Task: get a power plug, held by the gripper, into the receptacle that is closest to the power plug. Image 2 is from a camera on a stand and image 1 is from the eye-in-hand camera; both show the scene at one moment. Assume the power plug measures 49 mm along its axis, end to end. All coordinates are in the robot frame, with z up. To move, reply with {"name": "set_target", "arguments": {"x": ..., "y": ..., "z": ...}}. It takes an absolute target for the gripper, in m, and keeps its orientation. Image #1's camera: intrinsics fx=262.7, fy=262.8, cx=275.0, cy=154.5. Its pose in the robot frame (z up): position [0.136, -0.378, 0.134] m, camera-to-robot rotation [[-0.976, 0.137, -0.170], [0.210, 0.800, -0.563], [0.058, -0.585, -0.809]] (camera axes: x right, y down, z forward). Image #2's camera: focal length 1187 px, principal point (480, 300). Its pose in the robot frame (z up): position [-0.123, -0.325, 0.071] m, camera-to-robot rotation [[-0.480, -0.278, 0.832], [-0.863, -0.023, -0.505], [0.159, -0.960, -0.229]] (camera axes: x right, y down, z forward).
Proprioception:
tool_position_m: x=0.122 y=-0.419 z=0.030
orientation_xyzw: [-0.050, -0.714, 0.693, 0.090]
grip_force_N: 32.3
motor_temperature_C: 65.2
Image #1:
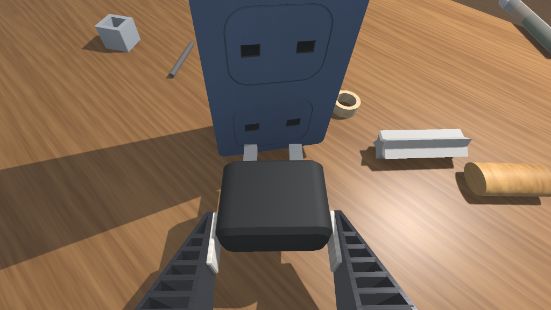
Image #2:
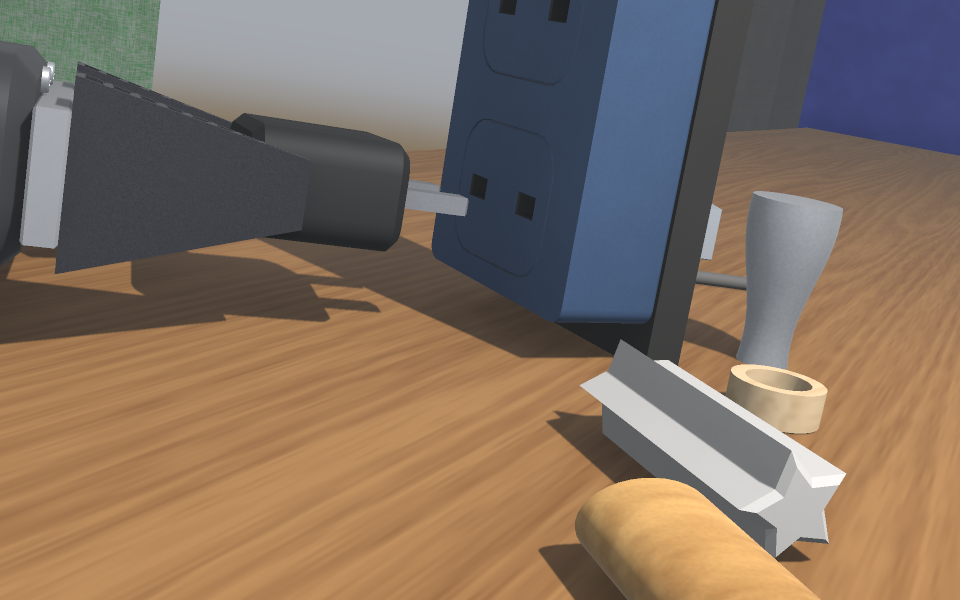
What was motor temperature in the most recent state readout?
65.2 C
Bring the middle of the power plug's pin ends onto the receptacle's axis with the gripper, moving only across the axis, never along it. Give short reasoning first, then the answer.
Now at x=0.122 y=-0.419 z=0.030
Move by x=-0.002 y=0.000 z=0.002
x: 0.122 - 0.002 = 0.120
y: -0.419 + 0.000 = -0.419
z: 0.030 + 0.002 = 0.032
Answer: {"name": "set_target", "arguments": {"x": 0.120, "y": -0.419, "z": 0.032}}
